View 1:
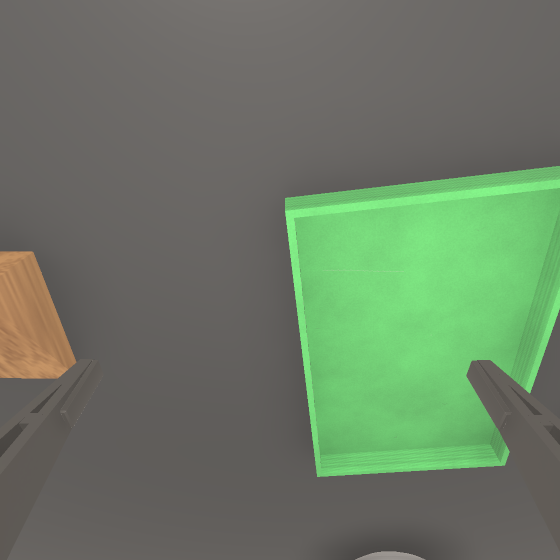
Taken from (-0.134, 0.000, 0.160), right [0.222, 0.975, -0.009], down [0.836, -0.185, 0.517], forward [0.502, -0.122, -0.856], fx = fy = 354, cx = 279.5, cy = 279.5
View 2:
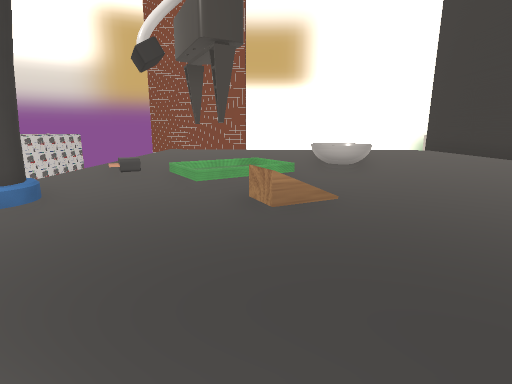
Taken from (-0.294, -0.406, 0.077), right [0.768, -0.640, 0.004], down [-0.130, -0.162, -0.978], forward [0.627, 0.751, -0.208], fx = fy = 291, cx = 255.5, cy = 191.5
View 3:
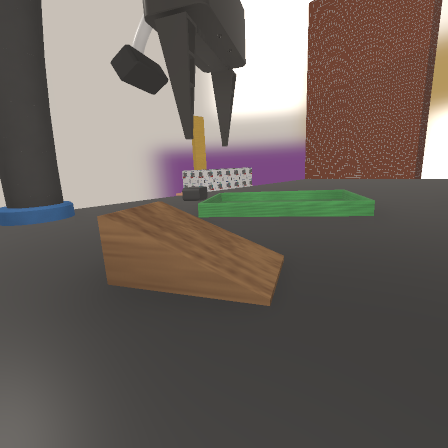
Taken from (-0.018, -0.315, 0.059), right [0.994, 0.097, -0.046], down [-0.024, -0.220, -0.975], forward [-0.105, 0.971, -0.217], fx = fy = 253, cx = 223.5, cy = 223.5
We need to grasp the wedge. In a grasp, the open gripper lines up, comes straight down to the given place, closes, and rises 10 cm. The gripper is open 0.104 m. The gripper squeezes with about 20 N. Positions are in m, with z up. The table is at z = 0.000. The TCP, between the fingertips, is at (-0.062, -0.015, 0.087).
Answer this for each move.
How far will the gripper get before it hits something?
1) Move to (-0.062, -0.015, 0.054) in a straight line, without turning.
All the way
